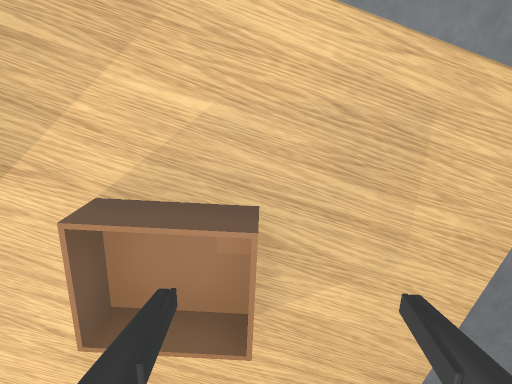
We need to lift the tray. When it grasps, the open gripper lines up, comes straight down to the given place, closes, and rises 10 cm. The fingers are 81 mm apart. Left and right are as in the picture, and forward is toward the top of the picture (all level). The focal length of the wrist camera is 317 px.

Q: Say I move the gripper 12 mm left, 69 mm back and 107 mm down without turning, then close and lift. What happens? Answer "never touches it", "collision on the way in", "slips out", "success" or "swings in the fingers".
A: success

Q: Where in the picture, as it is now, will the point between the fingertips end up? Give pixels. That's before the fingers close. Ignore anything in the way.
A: [258, 287]

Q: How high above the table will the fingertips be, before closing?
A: 27 mm

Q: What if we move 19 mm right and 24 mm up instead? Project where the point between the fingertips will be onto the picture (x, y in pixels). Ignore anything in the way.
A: [359, 351]

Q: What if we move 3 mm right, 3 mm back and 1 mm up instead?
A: [294, 307]

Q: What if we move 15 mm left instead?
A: [247, 298]

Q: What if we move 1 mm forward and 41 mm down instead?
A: [281, 243]

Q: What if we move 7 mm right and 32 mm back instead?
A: [302, 367]

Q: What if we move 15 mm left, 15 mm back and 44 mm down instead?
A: [251, 269]

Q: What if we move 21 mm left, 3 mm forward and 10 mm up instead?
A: [226, 310]
